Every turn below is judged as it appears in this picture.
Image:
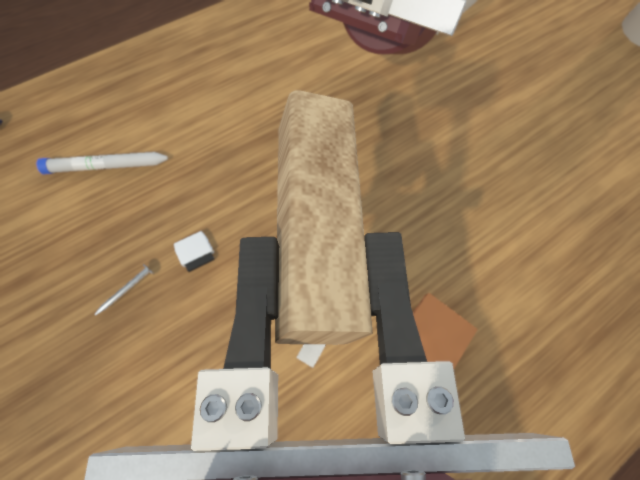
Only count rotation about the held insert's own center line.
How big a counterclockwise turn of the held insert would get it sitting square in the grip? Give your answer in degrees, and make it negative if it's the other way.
18
